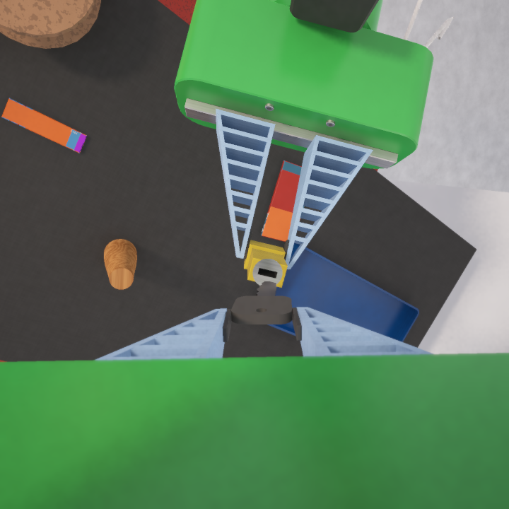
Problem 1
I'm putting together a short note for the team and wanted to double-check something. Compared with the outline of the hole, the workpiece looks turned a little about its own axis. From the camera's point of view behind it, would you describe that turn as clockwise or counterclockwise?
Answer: Counterclockwise

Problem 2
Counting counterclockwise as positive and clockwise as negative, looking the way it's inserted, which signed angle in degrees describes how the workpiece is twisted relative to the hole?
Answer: 15°

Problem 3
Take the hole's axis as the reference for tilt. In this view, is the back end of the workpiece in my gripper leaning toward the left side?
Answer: Yes

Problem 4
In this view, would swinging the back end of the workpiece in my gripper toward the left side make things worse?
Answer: Yes

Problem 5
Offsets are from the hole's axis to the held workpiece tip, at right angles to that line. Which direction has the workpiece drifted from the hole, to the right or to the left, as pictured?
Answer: It has drifted to the left.

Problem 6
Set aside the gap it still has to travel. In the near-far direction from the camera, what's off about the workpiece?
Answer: It's too far from the camera.

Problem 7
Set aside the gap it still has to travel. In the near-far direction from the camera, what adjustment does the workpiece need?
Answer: Move it nearer the camera.

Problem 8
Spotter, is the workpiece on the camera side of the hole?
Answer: No

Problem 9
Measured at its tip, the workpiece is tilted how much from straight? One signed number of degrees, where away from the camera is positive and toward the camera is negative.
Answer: +3°

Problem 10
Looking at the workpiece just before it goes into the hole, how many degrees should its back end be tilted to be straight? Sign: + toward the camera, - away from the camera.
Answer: -3°

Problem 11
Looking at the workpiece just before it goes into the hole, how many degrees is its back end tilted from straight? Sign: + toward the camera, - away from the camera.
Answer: +3°
